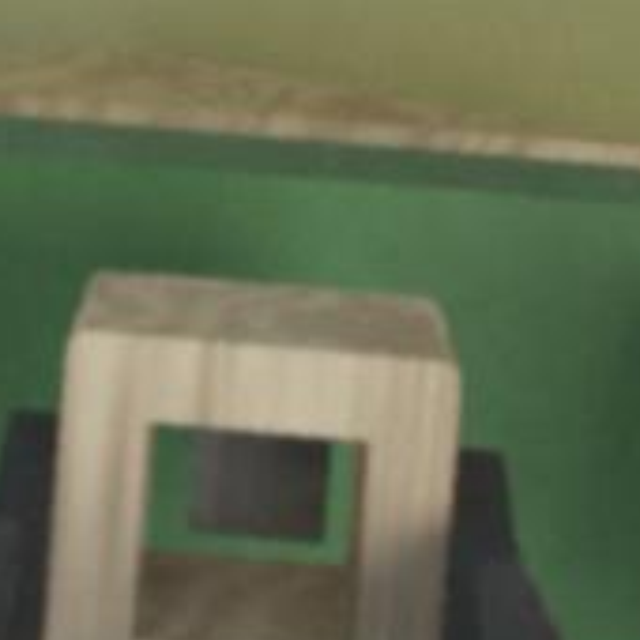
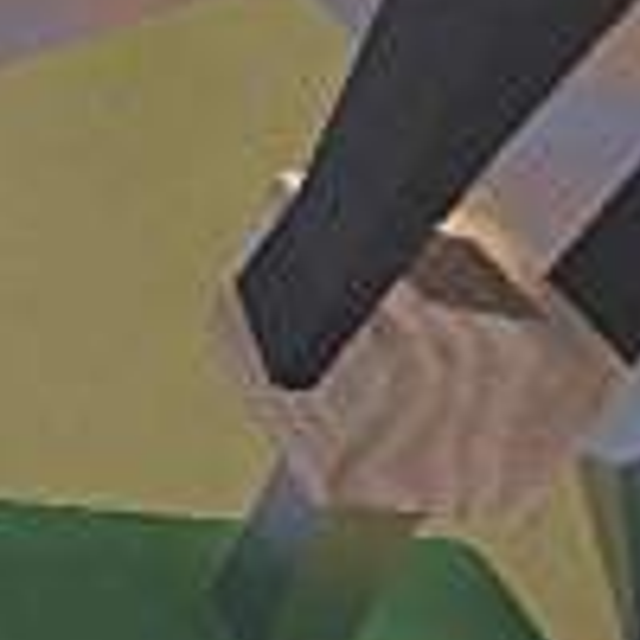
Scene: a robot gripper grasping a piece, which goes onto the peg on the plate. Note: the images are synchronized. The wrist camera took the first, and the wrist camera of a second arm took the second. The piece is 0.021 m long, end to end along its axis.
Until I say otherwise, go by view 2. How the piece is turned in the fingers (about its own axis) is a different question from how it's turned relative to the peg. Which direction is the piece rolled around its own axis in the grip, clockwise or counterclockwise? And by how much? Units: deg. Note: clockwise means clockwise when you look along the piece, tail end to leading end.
0°

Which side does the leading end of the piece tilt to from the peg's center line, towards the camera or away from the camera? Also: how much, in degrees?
0°

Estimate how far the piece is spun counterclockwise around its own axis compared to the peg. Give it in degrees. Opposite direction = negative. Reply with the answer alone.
0

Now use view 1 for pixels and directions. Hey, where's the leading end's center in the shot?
(252, 456)

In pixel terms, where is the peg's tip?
(261, 470)

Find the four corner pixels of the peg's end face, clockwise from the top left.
(197, 396), (335, 408), (324, 545), (187, 533)

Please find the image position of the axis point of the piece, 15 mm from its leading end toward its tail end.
(250, 514)

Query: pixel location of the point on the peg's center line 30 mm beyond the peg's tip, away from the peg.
(259, 598)

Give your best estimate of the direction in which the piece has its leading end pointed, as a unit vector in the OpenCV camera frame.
[0.04, -0.02, 1.00]

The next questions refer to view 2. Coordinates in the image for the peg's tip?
(376, 440)

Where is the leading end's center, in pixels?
(367, 427)

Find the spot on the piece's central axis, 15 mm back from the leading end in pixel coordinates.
(426, 316)

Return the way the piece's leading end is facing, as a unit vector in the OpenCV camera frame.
[-0.45, 0.78, 0.44]

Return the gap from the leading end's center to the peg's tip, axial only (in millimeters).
0.7

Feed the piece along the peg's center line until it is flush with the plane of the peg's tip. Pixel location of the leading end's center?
(364, 432)

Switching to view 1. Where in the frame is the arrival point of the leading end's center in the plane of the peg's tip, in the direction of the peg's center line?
(252, 454)
